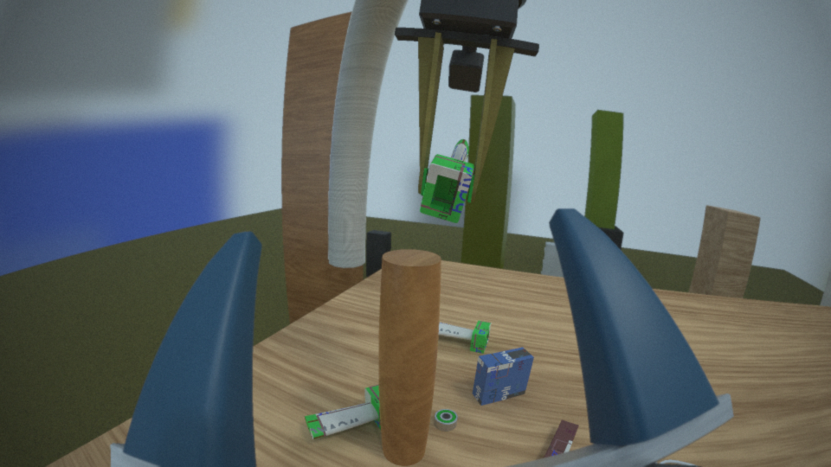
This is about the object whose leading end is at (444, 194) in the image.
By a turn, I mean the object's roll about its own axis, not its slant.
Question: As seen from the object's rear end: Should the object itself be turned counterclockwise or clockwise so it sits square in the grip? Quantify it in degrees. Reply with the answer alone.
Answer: 7° clockwise

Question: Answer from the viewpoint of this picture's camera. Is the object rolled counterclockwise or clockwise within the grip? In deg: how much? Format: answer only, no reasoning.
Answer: 7° clockwise

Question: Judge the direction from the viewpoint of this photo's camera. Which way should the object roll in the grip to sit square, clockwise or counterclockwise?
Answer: counterclockwise

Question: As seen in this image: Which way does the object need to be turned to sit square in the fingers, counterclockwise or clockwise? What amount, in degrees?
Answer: 7° counterclockwise
